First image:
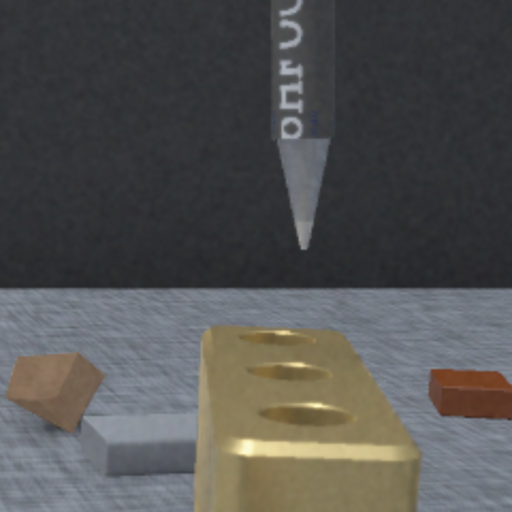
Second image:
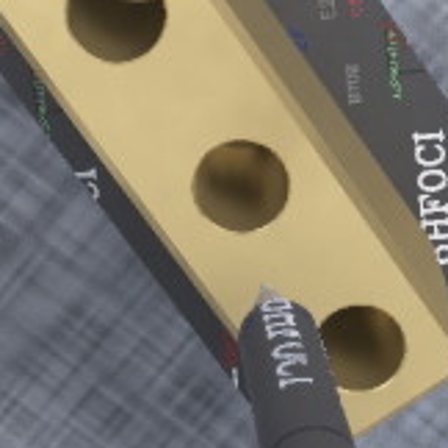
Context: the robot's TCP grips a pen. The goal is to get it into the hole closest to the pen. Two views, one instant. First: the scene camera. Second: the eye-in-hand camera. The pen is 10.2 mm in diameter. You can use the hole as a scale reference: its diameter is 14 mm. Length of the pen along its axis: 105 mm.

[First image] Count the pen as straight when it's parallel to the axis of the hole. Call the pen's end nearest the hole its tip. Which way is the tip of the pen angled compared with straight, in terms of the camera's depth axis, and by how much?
Toward the camera, 3°
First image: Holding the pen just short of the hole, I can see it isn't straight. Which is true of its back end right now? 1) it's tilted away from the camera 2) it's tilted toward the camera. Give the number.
1
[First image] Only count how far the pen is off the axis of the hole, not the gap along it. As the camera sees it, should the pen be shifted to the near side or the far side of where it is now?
the near side
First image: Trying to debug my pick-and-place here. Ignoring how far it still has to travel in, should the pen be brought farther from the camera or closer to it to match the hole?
Closer
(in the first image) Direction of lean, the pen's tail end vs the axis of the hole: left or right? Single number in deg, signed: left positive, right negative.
+4
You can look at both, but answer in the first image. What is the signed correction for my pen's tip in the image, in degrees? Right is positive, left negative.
-4°
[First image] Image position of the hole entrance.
(289, 371)
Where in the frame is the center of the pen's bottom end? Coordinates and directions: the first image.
(304, 249)
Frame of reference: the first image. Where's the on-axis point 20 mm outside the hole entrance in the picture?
(297, 249)
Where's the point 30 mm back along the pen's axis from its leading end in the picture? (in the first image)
(303, 60)
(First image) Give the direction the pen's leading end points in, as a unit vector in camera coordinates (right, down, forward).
[0.02, 0.97, 0.26]
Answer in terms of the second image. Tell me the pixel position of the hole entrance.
(241, 187)
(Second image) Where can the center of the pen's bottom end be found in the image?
(265, 286)
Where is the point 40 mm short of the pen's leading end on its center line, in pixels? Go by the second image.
(297, 413)
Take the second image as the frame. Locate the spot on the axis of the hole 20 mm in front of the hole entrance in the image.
(240, 231)
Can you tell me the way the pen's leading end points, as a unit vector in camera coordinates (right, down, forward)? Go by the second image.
[-0.11, -0.29, 0.95]
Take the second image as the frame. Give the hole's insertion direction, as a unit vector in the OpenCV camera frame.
[-0.03, -0.28, 0.96]
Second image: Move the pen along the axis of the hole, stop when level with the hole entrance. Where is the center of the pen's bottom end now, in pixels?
(264, 240)
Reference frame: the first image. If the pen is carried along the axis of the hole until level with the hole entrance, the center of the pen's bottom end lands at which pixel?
(297, 361)
